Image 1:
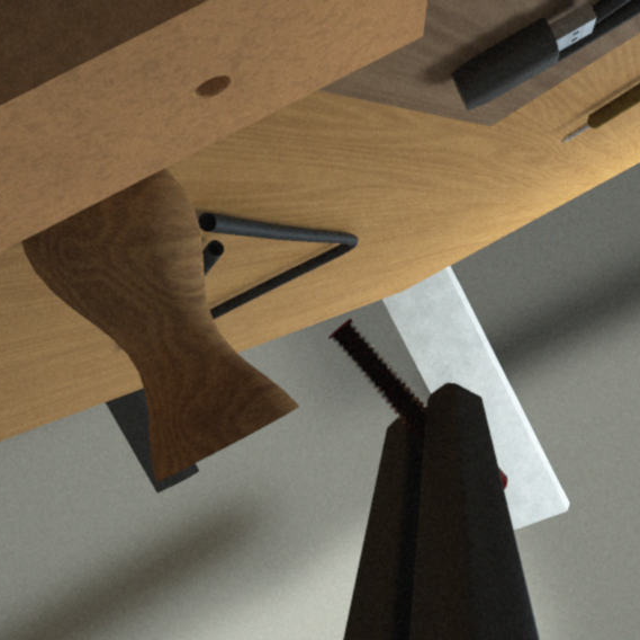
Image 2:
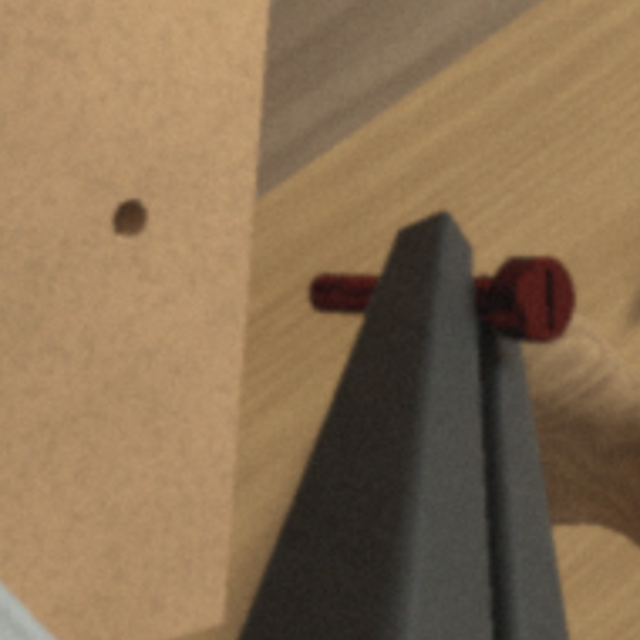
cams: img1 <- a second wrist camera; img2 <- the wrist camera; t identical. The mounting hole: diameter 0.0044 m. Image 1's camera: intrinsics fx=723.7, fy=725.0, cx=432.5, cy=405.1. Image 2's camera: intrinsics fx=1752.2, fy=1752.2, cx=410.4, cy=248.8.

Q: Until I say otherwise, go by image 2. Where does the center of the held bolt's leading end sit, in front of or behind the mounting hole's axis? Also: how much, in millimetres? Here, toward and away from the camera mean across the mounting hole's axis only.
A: 0.0 mm
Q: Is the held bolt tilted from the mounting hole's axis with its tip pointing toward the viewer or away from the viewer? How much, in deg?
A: away, 4°
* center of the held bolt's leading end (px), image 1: [339, 327]
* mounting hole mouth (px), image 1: [212, 87]
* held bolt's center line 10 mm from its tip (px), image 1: [391, 387]
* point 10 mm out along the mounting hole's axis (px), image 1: [252, 163]
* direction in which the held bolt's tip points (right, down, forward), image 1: [-0.65, -0.75, -0.13]
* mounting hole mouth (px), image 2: [130, 219]
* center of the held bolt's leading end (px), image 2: [321, 293]
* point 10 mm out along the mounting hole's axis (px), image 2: [184, 240]
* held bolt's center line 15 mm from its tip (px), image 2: [431, 296]
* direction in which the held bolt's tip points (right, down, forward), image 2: [-0.70, 0.00, 0.71]
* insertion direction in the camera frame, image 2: [-0.69, -0.23, 0.69]
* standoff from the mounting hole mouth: 32.5 mm
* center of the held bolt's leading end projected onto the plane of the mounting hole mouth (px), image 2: [130, 219]
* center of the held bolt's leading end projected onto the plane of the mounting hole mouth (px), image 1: [212, 87]
